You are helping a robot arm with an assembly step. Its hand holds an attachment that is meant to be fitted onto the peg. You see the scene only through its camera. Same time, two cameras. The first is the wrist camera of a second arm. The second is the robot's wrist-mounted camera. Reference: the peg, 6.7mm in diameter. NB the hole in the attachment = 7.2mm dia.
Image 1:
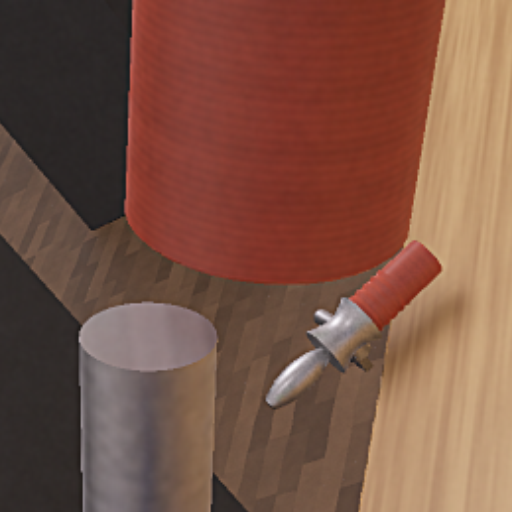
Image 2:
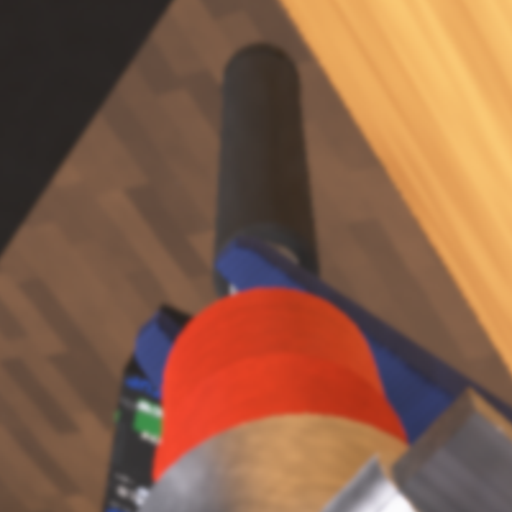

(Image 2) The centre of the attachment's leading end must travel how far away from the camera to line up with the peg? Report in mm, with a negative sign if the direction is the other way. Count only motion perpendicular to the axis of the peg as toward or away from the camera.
9

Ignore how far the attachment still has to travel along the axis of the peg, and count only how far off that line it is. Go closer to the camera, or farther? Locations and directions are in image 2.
Farther.

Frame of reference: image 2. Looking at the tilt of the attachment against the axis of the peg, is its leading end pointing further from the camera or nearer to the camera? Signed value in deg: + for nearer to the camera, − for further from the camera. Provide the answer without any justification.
-1

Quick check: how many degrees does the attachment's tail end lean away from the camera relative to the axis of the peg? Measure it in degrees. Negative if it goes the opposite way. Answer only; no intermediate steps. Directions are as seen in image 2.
-1

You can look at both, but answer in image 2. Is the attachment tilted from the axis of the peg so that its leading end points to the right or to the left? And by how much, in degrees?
Left, 2°
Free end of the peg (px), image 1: [148, 335]
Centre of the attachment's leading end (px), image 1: [266, 218]
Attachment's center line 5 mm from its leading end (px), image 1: [275, 125]
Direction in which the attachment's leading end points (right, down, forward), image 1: [-0.04, 0.81, 0.59]
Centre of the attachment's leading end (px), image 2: [270, 389]
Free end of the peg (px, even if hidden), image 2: [272, 490]
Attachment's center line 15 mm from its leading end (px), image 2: [282, 473]
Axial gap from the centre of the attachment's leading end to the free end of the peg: 3 mm
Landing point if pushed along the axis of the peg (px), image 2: [269, 373]
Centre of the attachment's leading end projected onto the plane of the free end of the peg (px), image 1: [263, 274]
